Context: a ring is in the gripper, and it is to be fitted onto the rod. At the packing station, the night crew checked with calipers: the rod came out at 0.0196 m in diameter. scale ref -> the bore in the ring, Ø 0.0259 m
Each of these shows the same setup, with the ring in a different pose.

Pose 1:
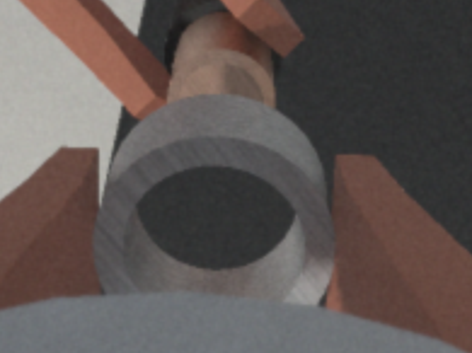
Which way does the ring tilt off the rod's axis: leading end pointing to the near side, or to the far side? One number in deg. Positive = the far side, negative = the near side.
0
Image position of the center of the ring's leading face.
[216, 197]
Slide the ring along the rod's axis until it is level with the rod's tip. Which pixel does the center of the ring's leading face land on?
[220, 135]
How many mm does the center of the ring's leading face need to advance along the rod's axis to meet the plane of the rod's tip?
28 mm

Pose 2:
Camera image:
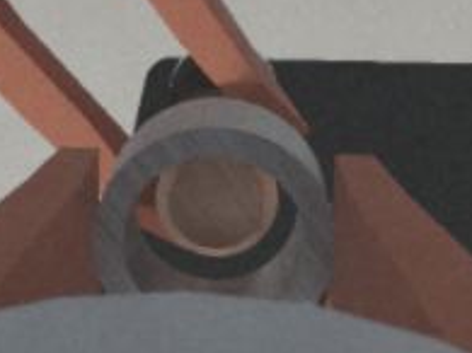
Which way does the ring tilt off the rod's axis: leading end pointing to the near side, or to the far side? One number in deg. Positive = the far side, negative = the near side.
0
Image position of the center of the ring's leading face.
[216, 204]
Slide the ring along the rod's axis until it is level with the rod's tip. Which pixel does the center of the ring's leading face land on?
[216, 202]
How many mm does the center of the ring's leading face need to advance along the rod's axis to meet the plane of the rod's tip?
1 mm

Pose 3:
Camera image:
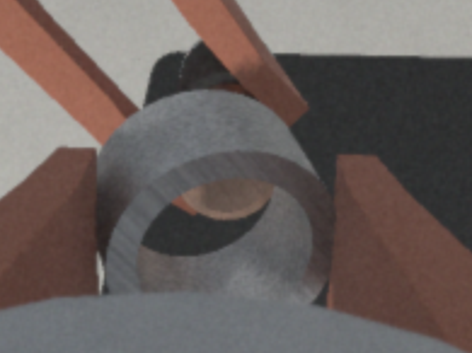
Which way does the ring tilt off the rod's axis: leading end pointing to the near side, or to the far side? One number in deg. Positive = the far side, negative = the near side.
-14
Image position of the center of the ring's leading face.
[196, 188]
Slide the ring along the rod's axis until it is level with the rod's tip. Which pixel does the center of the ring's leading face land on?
[200, 151]
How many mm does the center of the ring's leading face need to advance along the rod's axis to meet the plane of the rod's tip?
23 mm

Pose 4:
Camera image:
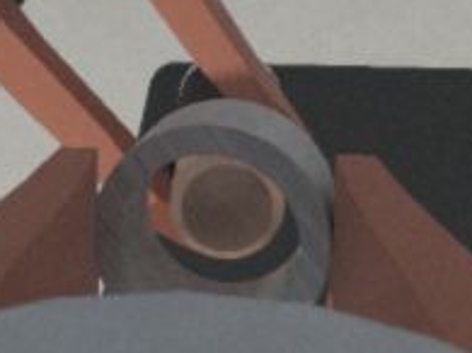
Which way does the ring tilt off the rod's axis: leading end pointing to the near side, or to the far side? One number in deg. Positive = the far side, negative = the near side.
+1
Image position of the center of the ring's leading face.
[228, 206]
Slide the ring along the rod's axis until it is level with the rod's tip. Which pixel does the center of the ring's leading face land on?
[228, 185]
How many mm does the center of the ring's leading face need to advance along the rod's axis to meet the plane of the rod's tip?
11 mm

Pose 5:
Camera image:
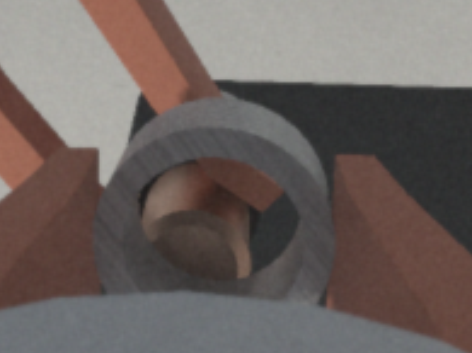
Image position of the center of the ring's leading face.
[219, 204]
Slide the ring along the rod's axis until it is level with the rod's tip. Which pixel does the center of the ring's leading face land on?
[219, 203]
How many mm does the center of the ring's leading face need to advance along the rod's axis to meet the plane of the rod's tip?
1 mm

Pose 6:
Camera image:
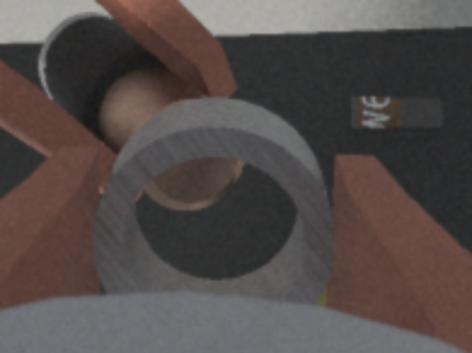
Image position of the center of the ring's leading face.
[216, 204]
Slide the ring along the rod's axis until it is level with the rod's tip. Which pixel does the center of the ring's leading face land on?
[193, 181]
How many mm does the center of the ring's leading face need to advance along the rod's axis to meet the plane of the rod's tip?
13 mm
